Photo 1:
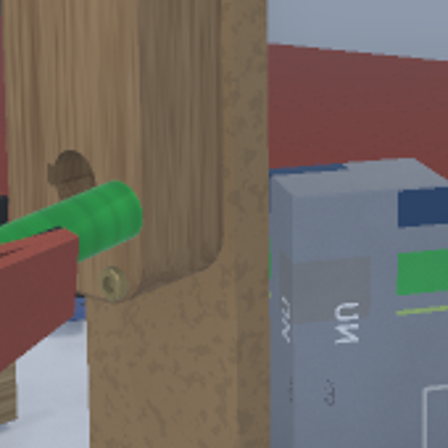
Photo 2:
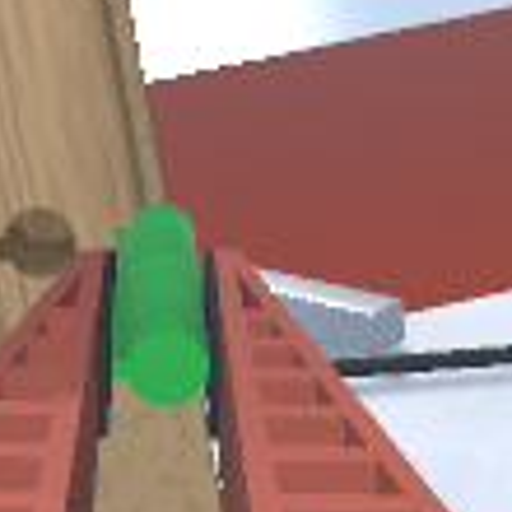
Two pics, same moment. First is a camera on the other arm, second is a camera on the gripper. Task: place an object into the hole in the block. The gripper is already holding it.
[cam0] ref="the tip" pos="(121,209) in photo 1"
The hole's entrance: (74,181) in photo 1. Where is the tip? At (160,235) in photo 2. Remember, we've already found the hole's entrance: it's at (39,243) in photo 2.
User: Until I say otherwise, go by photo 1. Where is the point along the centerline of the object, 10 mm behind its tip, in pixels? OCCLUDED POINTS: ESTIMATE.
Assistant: (76,229)
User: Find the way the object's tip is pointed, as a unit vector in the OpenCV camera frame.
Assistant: [0.67, -0.19, 0.71]
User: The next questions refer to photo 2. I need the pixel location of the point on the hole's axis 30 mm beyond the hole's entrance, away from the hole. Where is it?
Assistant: (17,320)
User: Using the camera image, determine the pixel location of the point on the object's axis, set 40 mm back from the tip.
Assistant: (167,368)
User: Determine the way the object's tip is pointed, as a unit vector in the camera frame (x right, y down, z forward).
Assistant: [-0.01, -0.39, 0.92]
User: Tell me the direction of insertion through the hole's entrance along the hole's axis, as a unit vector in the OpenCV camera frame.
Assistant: [0.02, -0.33, 0.95]
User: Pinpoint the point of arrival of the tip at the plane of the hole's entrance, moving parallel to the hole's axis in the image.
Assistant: (160,222)
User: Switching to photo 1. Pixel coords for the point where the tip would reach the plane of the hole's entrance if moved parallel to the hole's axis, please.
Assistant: (148,200)
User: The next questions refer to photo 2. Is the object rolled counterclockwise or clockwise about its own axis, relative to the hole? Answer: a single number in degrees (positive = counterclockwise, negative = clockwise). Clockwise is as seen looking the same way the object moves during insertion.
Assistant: -10
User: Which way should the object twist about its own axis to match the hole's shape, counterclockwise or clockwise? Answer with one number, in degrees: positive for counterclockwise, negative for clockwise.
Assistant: 10
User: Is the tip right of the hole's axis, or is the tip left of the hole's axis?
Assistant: right
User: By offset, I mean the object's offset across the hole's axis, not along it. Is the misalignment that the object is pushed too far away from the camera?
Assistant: No
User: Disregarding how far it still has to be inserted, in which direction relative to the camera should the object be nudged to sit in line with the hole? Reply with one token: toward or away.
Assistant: away
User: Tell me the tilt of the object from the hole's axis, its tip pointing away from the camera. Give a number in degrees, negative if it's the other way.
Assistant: -4
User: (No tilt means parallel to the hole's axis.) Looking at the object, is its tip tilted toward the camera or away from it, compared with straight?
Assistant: toward
